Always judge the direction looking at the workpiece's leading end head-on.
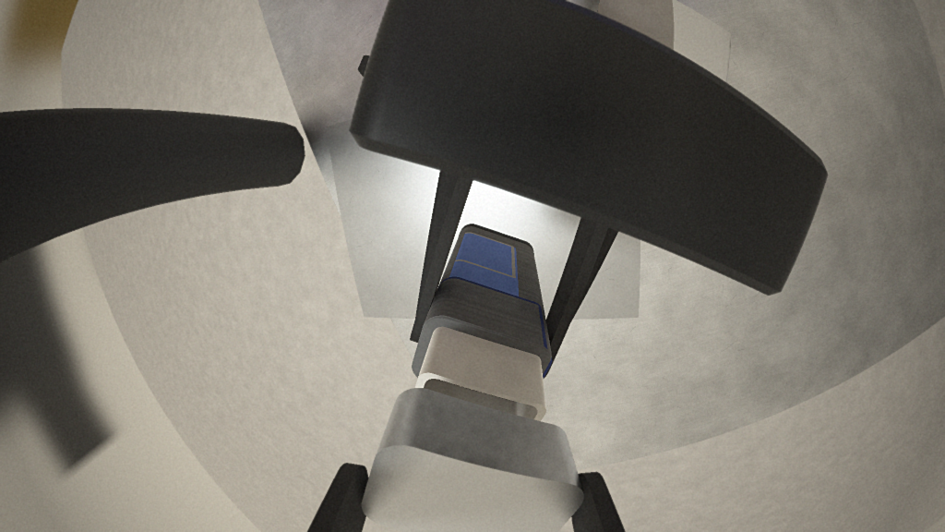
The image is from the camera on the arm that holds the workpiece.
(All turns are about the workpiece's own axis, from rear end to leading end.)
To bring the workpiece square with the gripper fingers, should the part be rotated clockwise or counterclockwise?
clockwise
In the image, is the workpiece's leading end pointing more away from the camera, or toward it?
away
